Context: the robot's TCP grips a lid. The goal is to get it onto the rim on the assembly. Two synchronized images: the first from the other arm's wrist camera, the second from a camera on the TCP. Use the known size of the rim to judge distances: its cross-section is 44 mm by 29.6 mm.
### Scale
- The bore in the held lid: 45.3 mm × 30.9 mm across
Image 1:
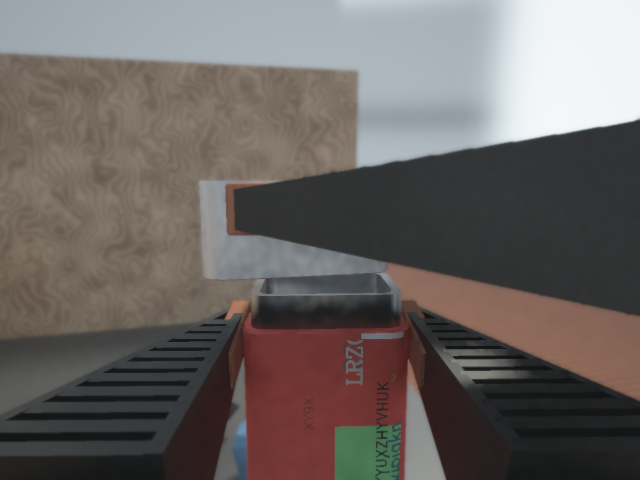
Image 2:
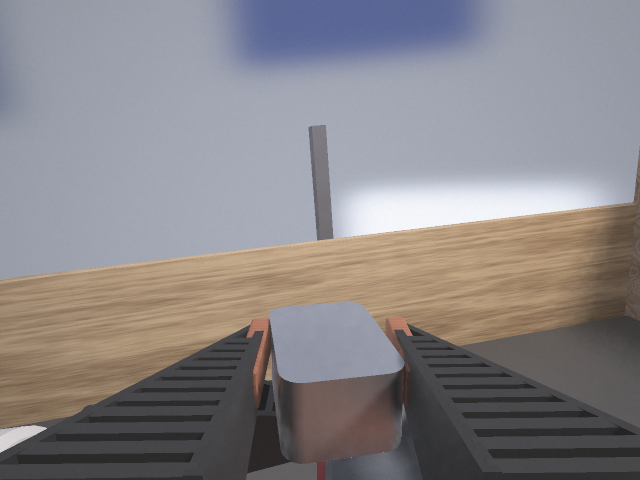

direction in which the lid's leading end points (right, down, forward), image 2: [0.01, 0.97, 0.24]
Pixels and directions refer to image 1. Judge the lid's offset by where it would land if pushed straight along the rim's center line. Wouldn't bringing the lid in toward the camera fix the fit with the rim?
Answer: No
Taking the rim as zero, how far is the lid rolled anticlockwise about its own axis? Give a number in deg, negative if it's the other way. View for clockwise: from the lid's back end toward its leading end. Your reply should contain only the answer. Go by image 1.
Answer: 9.9
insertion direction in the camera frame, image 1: [0.00, 0.99, 0.14]
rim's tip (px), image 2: (374, 447)
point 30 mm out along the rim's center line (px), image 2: (377, 355)
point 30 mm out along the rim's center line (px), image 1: (324, 186)
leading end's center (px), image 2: (328, 402)
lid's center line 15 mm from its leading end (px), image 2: (328, 359)
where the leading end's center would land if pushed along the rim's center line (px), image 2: (328, 426)
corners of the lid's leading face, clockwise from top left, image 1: (209, 257), (357, 251), (395, 272), (201, 282)
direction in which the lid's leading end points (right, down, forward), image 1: [0.00, 0.99, 0.14]
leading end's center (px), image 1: (293, 264)
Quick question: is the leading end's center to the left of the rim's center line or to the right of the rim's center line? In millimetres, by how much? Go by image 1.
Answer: 9.3 mm left
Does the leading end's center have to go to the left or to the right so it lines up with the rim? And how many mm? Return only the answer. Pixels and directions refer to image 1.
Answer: 9.3 mm right
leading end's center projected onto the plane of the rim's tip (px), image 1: (293, 294)
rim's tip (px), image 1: (324, 282)
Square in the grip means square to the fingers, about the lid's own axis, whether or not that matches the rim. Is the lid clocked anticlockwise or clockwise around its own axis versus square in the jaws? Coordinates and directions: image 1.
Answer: anticlockwise
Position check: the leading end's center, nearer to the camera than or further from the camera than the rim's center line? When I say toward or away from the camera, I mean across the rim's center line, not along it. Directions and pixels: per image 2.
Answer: further
